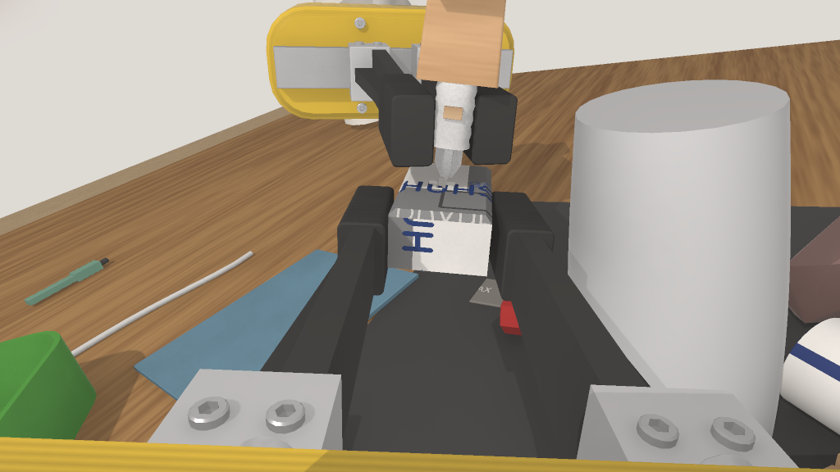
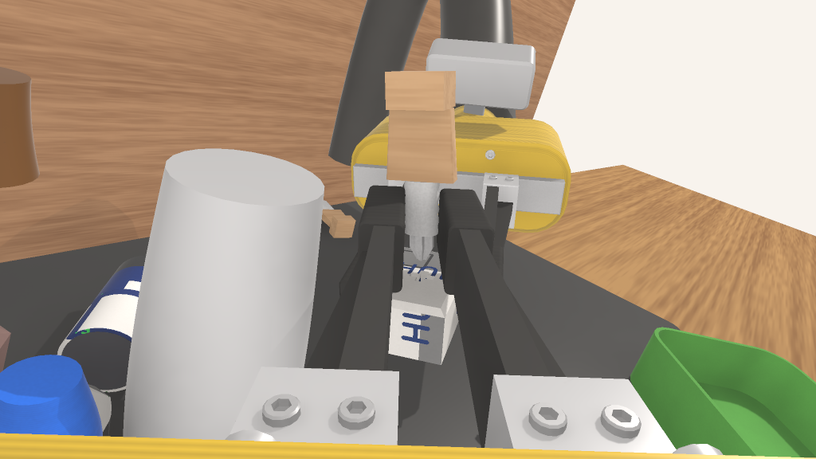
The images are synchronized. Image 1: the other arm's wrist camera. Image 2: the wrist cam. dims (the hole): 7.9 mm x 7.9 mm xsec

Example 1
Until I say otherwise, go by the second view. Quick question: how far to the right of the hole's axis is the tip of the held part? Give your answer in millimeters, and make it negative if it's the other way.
-0.3
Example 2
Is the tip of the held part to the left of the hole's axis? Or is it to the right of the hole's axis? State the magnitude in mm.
Left, 0.3 mm
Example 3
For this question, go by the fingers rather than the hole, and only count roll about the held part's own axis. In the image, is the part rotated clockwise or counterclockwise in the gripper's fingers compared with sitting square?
clockwise
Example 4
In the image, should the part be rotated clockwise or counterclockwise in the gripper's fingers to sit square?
counterclockwise
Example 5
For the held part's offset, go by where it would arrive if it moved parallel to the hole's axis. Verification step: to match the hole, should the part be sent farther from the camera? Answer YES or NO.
NO
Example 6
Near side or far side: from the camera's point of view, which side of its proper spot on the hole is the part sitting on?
Far side
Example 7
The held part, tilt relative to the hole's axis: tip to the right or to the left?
Right
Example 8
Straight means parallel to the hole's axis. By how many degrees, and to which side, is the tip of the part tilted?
3° to the right
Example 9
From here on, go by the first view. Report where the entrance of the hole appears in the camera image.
(441, 183)
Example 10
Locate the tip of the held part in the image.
(446, 176)
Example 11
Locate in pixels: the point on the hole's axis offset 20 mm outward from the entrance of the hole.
(445, 115)
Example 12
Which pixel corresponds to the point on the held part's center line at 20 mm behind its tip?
(454, 106)
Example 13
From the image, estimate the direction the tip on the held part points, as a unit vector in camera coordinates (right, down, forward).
[-0.09, 0.89, 0.44]
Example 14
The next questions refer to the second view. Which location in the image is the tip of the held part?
(421, 258)
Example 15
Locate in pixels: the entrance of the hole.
(421, 276)
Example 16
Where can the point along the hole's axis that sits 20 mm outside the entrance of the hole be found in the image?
(425, 216)
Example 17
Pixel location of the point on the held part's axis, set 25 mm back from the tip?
(421, 183)
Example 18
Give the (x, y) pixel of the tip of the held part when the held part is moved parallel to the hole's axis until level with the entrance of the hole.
(421, 269)
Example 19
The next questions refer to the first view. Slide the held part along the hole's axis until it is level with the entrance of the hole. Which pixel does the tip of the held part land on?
(445, 189)
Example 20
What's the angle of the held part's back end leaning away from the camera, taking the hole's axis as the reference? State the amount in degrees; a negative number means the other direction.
0
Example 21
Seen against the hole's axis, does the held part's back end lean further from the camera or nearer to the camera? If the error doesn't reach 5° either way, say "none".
none
